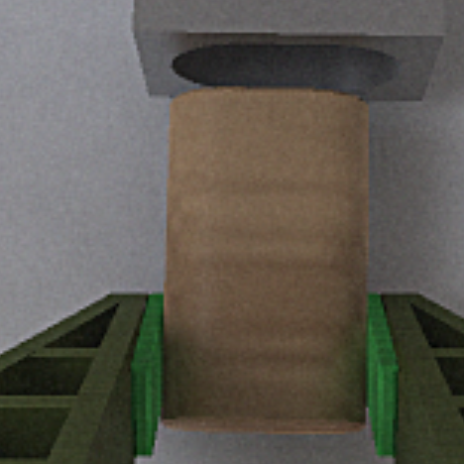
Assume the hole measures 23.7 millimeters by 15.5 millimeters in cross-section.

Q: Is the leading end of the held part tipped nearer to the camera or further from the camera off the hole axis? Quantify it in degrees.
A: 0.0°

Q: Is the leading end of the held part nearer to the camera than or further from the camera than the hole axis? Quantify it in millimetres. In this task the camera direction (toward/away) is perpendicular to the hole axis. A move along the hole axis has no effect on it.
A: Further, 2.9 mm

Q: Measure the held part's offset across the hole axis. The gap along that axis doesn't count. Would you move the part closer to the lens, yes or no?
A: Yes

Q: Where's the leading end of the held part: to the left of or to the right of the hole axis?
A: Left
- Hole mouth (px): (286, 68)
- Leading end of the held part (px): (269, 104)
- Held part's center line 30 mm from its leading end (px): (264, 391)
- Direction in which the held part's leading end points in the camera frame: [0.02, -0.99, 0.16]
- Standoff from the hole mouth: 2.9 mm
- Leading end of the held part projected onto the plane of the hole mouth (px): (269, 77)
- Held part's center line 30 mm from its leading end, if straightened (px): (264, 391)
